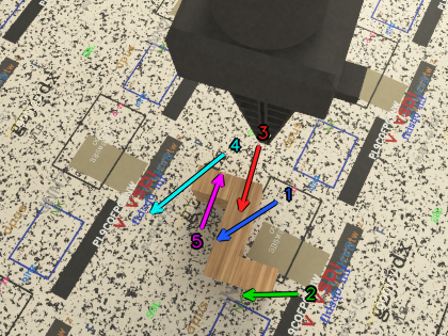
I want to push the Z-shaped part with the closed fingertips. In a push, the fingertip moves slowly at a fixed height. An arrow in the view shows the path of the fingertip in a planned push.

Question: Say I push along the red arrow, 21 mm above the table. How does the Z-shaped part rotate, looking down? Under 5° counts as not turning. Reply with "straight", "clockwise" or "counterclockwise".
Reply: straight
